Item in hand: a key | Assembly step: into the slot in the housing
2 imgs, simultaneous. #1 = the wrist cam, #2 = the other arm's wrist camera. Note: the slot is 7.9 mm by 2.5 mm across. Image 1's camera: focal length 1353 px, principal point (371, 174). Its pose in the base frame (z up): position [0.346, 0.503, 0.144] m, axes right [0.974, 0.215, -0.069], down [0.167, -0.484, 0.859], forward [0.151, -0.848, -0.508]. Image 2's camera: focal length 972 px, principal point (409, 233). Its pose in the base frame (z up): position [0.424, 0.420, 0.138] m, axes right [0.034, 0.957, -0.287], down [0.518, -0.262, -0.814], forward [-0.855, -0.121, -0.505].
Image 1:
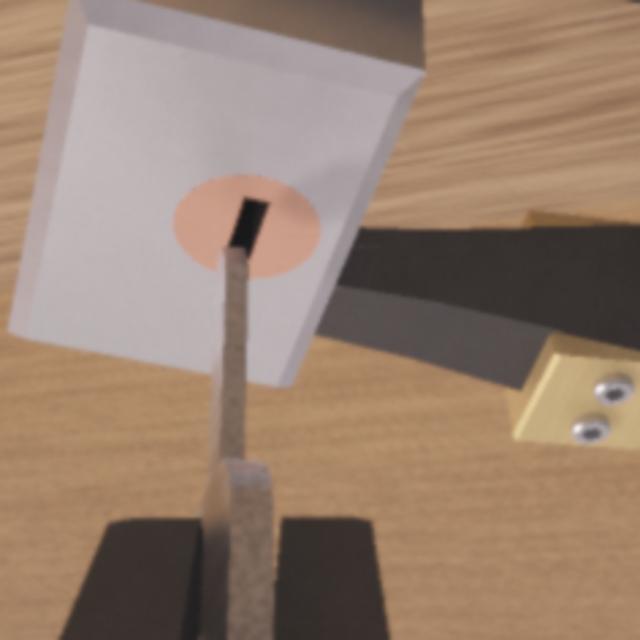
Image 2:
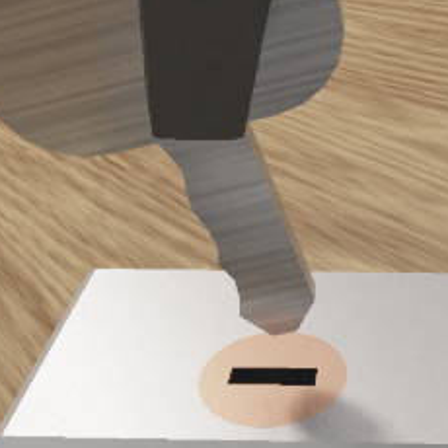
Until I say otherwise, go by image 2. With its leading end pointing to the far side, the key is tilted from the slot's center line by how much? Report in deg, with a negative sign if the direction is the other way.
+3
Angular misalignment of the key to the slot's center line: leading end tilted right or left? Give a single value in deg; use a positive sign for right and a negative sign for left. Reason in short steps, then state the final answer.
Leading end at (285, 326)
10 mm back along its center line: (247, 240)
If it were straight, that would be at (277, 230)
The difference has a component of 30.5 px left
At about 12.06 px/mm, that's 30.5 / 12.06 = 2.5 mm
Its rear end leans asin(2.5 / 10) = 14° that way, so its leading end points right
So: +14
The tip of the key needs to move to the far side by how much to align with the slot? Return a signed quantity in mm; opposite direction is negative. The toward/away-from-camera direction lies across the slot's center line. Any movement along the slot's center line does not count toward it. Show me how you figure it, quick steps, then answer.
Image 2: leading end at (285, 326), slot at (273, 376)
Image 1: leading end at (231, 253), slot at (247, 228)
Let g be the gap along the axis, d the offset away from image 2's camera, and s the offset to the right in image 2
s ≈ 1.6 mm
In image 2 it looks 4.3 mm out along the axis: 0.78 g + 0.63 d - 0.01 s = 4.3
In image 1 it looks -1.2 mm across the axis (right is positive): -1.0 d - 0.04 s = -1.2
Solving: g = 4.6 mm, d = 1.1 mm
So: -1.1
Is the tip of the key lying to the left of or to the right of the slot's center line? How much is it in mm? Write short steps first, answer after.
Leading end at (285, 326), slot at (273, 376)
Gap along the axis ≈ 4.7 mm
Pushed straight in, it lands at (289, 367)
Its miss has a component of 17.2 px right
Scale that way ≈ 11.06 px/mm
Offset = 17.2 / 11.06 = 1.6 mm
So: 1.6 mm right
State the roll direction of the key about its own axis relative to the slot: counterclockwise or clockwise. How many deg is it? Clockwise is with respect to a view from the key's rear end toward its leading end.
3° counterclockwise
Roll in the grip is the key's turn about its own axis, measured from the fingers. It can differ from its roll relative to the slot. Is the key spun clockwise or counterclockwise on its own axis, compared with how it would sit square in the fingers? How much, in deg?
16° clockwise
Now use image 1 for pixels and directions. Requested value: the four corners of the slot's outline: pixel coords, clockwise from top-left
(243, 195), (270, 201), (250, 259), (224, 254)
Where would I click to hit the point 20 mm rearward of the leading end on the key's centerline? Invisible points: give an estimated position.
(224, 475)
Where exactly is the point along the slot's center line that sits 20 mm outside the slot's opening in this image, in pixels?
(229, 408)
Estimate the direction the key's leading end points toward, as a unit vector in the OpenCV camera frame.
[-0.03, -0.85, 0.52]
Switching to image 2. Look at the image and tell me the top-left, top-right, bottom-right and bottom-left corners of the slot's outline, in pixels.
(232, 367), (318, 368), (315, 386), (227, 384)
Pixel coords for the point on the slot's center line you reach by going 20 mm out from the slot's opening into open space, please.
(253, 182)
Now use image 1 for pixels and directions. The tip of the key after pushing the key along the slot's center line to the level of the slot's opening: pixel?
(235, 215)
